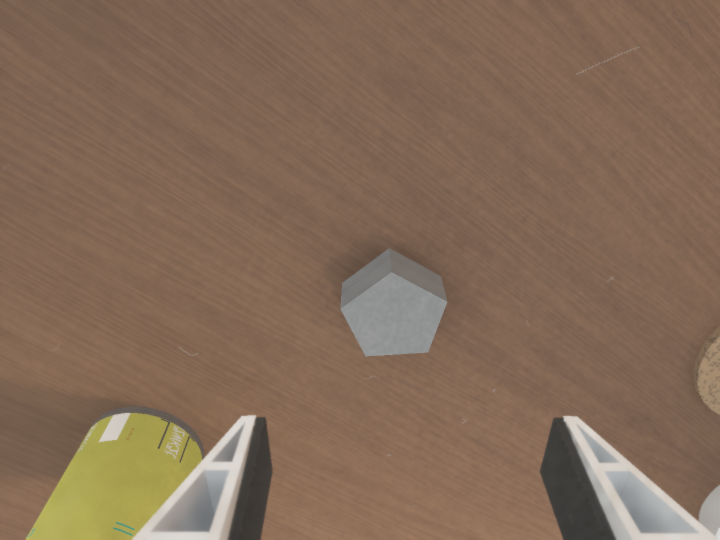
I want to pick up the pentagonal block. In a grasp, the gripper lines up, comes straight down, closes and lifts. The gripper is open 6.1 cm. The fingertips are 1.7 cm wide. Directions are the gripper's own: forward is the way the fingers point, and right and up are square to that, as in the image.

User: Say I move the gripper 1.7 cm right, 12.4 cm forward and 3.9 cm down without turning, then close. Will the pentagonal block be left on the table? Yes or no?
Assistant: Yes
